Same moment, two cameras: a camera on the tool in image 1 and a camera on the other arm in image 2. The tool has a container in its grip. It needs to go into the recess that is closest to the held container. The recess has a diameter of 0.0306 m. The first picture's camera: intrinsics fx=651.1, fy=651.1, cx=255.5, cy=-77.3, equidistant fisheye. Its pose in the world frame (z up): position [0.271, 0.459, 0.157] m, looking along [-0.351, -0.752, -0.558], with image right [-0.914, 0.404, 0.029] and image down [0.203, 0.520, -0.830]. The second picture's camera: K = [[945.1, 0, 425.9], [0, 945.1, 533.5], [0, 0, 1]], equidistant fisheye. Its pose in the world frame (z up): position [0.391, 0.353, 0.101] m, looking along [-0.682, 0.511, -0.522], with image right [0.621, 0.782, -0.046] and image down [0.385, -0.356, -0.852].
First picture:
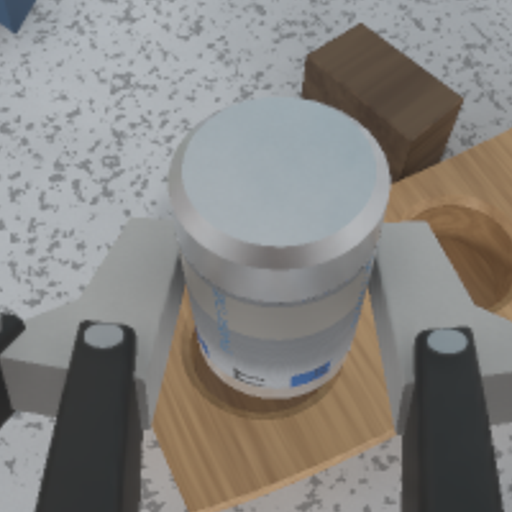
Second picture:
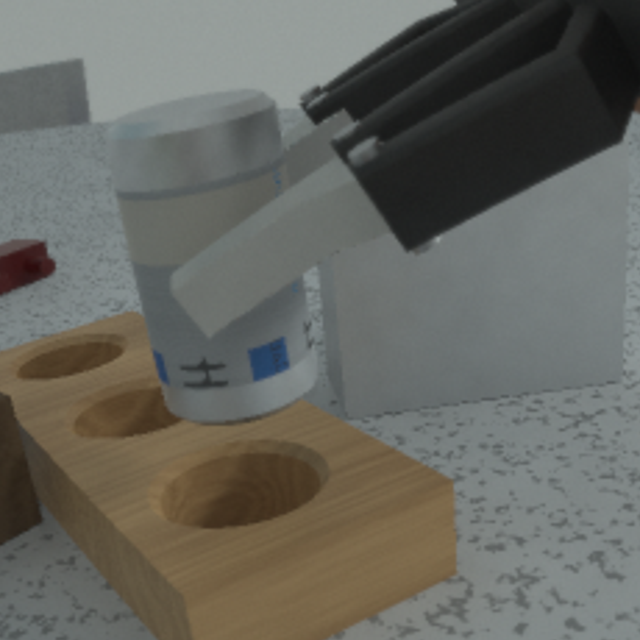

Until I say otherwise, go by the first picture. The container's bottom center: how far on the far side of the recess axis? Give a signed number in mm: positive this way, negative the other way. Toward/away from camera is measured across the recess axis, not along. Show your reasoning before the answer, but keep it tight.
The first picture: bottom at (275, 333), recess at (263, 344)
The second picture: bottom at (243, 393), recess at (237, 480)
Let g be the gap along the axis, d the offset away from the first picture's camera, and s the offset to the right in the first picture
s ≈ 2.1 mm
In the first picture it looks 2.3 mm out along the axis: 0.33 g + 0.94 d - 0.02 s = 2.3
In the second picture it looks 15.3 mm out along the axis: 0.89 g + 0.06 d + 0.45 s = 15.3
Solving: g = 16.3 mm, d = -3.2 mm
Final answer: -3.2

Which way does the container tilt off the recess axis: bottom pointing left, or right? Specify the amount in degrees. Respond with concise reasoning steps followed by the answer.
Bottom at (275, 333)
50 mm back along its center line: (279, 178)
If it were straight, that would be at (297, 198)
The difference has a component of 20.5 px left
At about 7.93 px/mm, that's 20.5 / 7.93 = 2.6 mm
Its upper end leans asin(2.6 / 50) = 3° that way, so its bottom points right
Final answer: Right, 3 degrees

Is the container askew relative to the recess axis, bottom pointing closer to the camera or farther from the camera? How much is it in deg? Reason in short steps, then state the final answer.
Bottom at (275, 333)
50 mm back along its center line: (279, 178)
If it were straight, that would be at (297, 198)
The difference has a component of 19.0 px farther from the camera
At about 6.49 px/mm, that's 19.0 / 6.49 = 2.9 mm
Its upper end leans asin(2.9 / 50) = 3° that way, so its bottom points closer to the camera
Final answer: Closer, 3 degrees
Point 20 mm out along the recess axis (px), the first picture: (267, 310)
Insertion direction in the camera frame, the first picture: [-0.03, 0.83, 0.56]
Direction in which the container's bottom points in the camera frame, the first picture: [0.01, 0.86, 0.50]
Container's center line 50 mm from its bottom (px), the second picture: (190, 121)
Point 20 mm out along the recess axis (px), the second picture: (222, 381)
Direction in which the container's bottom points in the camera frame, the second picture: [0.10, 0.82, 0.57]
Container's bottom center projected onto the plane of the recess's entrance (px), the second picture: (255, 473)
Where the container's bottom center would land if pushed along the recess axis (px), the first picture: (271, 358)

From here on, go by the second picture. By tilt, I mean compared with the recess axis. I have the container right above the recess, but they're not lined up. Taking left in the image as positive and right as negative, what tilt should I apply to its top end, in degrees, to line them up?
-4°

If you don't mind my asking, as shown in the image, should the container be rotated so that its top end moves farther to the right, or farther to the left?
Its top end should move 4° farther to the right.

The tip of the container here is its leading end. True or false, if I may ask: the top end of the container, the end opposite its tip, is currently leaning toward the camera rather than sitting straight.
True
